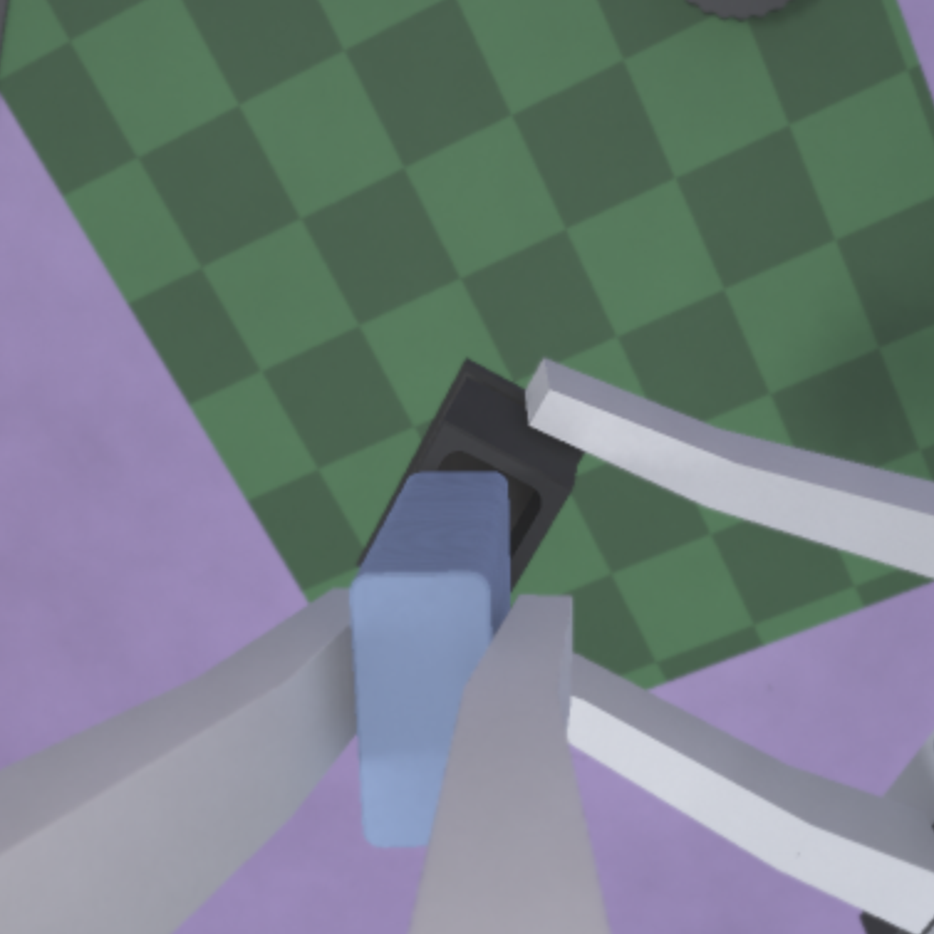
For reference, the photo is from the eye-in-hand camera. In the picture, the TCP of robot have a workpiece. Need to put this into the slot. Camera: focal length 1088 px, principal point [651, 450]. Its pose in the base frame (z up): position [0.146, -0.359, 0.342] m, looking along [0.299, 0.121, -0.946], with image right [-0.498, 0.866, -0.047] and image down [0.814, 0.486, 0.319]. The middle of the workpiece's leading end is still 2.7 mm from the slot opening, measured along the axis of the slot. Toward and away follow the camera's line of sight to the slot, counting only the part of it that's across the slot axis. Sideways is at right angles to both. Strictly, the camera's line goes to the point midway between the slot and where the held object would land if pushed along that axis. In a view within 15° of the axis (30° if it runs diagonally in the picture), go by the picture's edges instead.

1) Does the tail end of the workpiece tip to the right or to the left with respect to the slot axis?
Right
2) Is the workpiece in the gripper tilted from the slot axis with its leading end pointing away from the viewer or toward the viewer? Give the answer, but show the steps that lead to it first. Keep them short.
Leading end at [460, 577]
30 mm back along its center line: [435, 673]
If it were straight, that would be at [413, 705]
The difference has a component of 35.7 px toward the viewer
At about 8.07 px/mm, that's 35.7 / 8.07 = 4.4 mm
Its tail end leans asin(4.4 / 30) = 8° that way, so its leading end points away from the viewer
=> Away
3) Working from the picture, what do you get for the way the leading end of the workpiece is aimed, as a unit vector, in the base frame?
[0.15, -0.06, -0.99]
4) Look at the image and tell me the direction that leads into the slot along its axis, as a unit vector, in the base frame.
[0.00, -0.05, -1.00]
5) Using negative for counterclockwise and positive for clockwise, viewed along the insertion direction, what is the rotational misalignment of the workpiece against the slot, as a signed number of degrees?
-29°
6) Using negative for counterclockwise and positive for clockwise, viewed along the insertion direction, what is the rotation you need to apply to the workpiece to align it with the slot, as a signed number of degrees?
+29°
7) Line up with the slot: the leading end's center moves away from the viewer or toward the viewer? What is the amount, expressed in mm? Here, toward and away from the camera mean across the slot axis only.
0.3 mm toward
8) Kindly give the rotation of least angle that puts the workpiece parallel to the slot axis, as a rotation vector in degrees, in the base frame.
[1, 9, 0]
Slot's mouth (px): [449, 560]
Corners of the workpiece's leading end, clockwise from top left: [405, 471], [508, 470], [512, 677], [414, 680]
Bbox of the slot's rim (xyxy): [353, 444, 549, 668]
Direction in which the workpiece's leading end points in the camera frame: [-0.08, -0.22, 0.97]
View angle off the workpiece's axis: 20°
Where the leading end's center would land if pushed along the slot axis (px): [463, 568]
